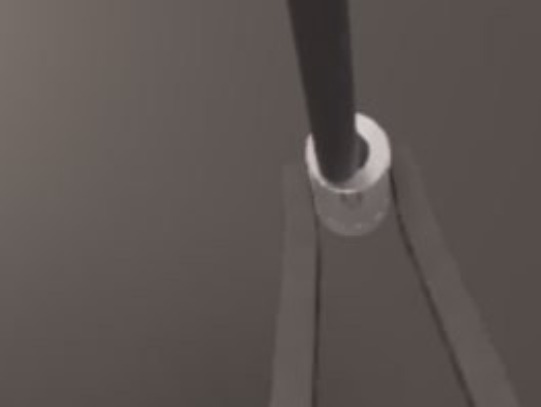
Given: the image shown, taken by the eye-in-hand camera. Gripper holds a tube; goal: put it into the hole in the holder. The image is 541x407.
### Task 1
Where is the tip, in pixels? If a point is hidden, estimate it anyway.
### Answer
(337, 163)
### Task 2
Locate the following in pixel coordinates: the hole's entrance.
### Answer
(347, 151)
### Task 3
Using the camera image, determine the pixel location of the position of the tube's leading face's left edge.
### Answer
(316, 165)
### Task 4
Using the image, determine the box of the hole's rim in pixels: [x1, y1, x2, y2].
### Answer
[325, 130, 370, 172]
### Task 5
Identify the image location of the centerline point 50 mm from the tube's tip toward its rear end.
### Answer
(327, 80)
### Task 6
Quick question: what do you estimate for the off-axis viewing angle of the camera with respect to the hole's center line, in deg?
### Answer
17°
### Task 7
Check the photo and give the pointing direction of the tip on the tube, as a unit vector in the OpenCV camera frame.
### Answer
[-0.11, 0.31, 0.94]
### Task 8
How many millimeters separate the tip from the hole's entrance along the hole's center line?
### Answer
2 mm
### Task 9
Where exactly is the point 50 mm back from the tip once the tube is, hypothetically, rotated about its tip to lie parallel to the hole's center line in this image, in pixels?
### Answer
(327, 80)
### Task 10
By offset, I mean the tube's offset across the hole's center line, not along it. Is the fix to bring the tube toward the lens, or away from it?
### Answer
Away from the lens, 3 mm.
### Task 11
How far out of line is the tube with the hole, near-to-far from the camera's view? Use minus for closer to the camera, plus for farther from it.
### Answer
-3 mm
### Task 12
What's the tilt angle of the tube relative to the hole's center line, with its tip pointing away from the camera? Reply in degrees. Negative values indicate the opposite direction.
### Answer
0
